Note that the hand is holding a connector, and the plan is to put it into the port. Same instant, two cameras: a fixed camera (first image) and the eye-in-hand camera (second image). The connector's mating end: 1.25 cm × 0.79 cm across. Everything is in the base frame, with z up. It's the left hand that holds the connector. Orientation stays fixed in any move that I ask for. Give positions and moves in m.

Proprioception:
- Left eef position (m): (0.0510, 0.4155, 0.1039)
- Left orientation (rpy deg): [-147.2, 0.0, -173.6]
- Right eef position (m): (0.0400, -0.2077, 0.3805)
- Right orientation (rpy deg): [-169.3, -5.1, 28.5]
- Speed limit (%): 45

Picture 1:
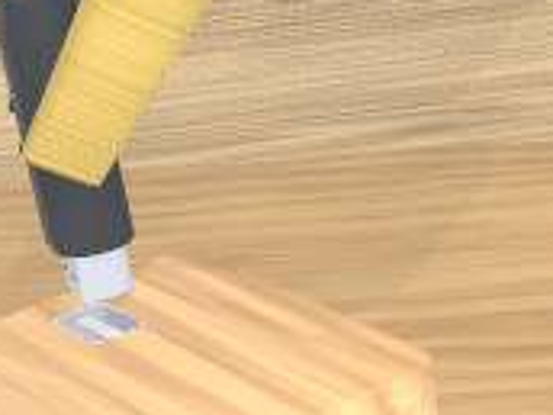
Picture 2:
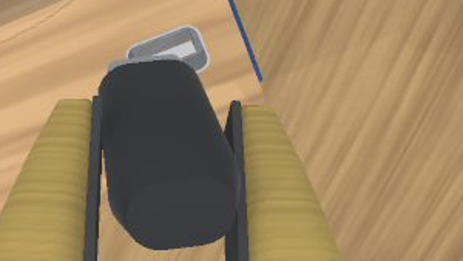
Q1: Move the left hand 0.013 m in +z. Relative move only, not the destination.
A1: (0.0000, 0.0000, 0.0130)
